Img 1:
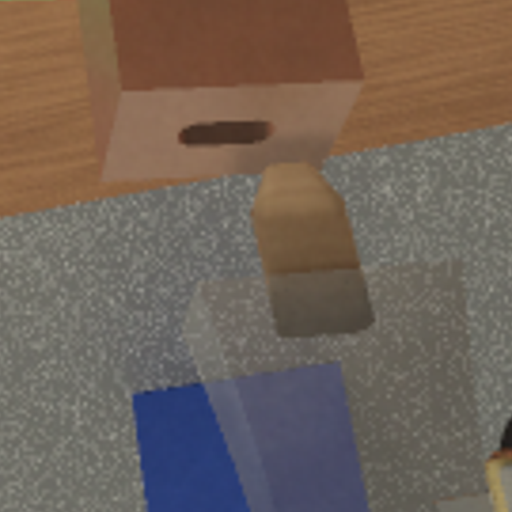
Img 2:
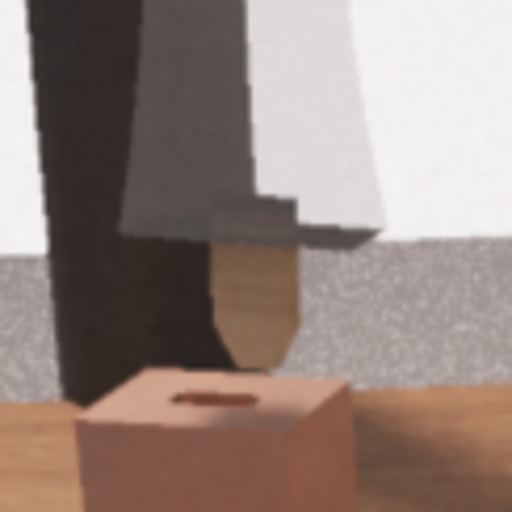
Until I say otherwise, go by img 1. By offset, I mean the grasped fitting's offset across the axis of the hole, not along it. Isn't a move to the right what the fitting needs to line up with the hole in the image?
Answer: No
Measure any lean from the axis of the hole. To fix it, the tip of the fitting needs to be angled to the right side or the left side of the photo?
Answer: It needs to be angled to the right side.
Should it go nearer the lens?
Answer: Yes
